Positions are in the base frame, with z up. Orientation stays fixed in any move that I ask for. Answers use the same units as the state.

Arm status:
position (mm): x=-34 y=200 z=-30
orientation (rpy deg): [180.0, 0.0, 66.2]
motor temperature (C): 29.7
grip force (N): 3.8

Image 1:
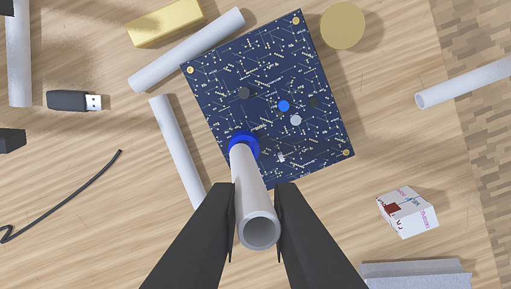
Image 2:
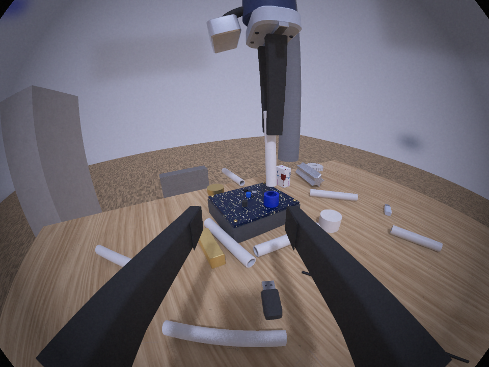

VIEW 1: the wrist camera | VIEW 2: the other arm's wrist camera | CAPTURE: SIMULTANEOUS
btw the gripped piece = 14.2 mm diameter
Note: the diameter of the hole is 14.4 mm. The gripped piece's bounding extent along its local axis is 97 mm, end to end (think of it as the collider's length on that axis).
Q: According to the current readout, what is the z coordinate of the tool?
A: -30
